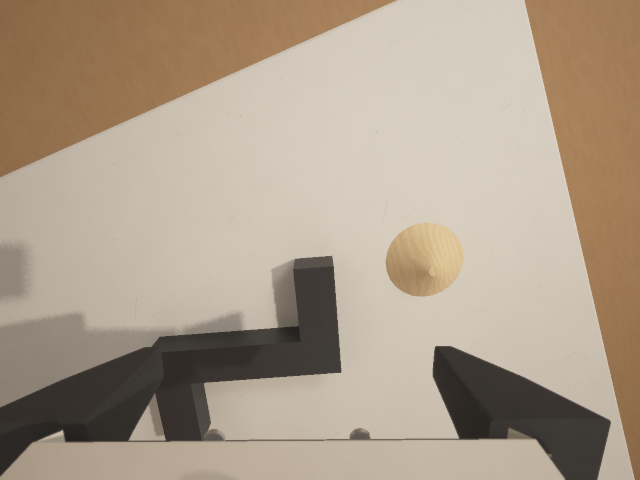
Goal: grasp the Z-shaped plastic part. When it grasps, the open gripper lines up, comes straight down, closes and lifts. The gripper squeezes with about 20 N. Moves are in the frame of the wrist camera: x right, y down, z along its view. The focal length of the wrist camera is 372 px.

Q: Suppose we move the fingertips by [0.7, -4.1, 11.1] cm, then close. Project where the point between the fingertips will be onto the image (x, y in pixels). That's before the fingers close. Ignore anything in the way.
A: [318, 246]

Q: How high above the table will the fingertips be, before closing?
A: 1.5 cm

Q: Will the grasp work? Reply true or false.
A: false
